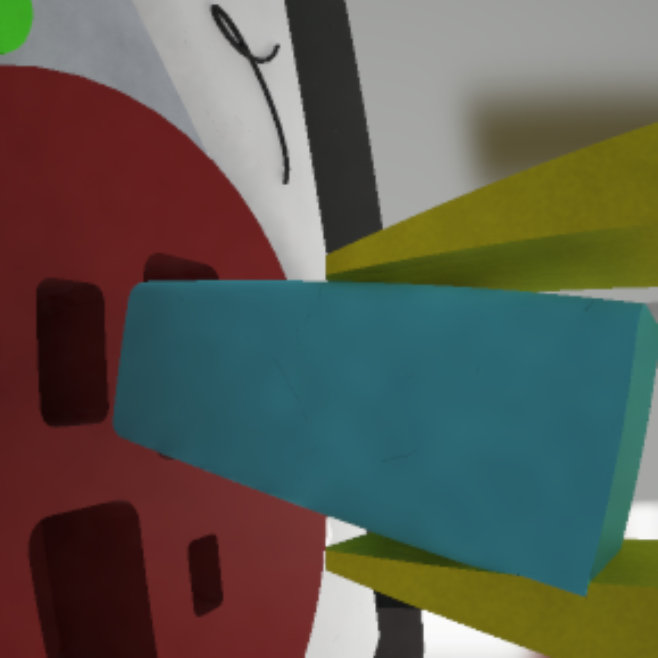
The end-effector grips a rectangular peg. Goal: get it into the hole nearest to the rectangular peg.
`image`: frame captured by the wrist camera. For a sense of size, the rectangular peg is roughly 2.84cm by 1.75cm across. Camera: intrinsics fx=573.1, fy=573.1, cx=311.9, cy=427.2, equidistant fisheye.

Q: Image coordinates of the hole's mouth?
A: (73,352)

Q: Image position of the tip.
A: (160,363)

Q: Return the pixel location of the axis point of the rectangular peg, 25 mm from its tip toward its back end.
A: (251,379)

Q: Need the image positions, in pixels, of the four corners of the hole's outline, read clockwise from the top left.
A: (36,275), (104,285), (110,422), (41,429)

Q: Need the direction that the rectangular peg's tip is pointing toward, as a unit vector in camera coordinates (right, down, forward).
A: [-0.75, -0.18, 0.64]

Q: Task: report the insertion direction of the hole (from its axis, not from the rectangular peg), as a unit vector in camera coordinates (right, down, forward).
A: [-0.89, 0.03, 0.46]

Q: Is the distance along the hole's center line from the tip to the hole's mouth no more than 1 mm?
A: No

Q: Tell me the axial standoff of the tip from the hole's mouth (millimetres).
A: 17 mm

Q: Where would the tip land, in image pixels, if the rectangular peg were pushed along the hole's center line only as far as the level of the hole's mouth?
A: (98,371)

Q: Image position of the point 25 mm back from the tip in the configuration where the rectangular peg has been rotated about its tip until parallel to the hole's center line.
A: (277,349)

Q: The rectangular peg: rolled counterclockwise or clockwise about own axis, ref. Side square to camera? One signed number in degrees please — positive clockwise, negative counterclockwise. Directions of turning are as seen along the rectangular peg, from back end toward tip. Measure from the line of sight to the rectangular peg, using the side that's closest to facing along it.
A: -3

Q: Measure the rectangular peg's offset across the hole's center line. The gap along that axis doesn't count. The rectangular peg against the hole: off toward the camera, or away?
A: away

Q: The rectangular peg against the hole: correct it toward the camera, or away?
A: toward the camera

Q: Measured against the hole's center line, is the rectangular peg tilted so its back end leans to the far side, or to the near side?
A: Near side

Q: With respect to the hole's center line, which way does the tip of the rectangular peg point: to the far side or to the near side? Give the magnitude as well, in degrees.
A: Far side, 16 degrees

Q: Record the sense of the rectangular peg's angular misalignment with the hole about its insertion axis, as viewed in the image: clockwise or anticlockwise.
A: clockwise

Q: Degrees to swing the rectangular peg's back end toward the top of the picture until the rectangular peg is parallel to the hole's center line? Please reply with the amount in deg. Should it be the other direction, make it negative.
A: 9

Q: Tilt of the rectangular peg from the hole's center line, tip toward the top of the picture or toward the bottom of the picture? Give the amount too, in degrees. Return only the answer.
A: Up, 9 degrees
